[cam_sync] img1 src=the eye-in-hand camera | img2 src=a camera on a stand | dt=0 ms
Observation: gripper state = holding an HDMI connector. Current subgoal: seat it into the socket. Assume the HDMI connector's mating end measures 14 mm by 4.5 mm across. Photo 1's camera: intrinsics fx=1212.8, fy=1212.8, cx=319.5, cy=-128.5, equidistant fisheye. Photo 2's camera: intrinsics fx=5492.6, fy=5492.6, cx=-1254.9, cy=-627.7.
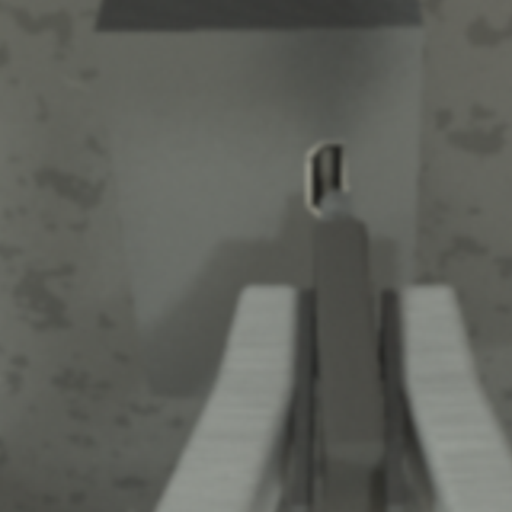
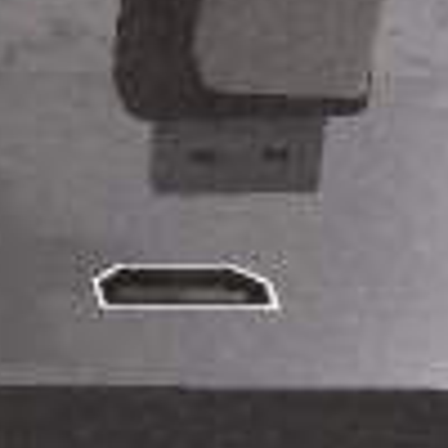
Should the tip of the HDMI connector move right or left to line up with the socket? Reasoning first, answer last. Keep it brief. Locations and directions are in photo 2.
Tip at (230, 179), socket at (182, 286)
Gap along the axis ≈ 12.3 mm
Pushed straight in, it lands at (213, 295)
Its miss has a component of 31.7 px right
Scale that way ≈ 11.89 px/mm
Offset = 31.7 / 11.89 = 2.7 mm
=> left
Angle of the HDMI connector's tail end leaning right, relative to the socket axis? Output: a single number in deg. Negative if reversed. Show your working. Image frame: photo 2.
Tip at (230, 179)
10 mm back along its center line: (239, 85)
If it were straight, that would be at (244, 83)
The difference has a component of 3.8 px left
At about 12.17 px/mm, that's 3.8 / 12.17 = 0.3 mm
Its tail end leans asin(0.3 / 10) = 2° that way, so its tip points right
=> -2
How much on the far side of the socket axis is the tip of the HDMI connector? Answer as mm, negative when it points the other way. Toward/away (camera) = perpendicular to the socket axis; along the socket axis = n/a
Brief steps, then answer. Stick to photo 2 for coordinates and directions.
Photo 2: tip at (230, 179), socket at (182, 286)
Photo 1: tip at (336, 223), socket at (326, 181)
Let g be the gap along the axis, d the offset away from photo 2's camera, and s the offset to the right in photo 2
s ≈ 2.7 mm
In photo 2 it looks 9.7 mm out along the axis: 0.81 g + 0.58 d = 9.7
In photo 1 it looks 1.2 mm across the axis (right is positive): -0.96 d + 0.29 s = 1.2
Solving: g = 12.3 mm, d = -0.4 mm
=> -0.4
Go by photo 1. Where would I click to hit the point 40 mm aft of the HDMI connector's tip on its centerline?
(352, 451)
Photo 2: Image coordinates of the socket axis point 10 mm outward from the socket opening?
(196, 193)
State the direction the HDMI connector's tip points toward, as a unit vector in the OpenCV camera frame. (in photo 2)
[0.05, 0.88, 0.48]
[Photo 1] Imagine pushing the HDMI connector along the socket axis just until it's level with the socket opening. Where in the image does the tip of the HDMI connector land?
(334, 168)
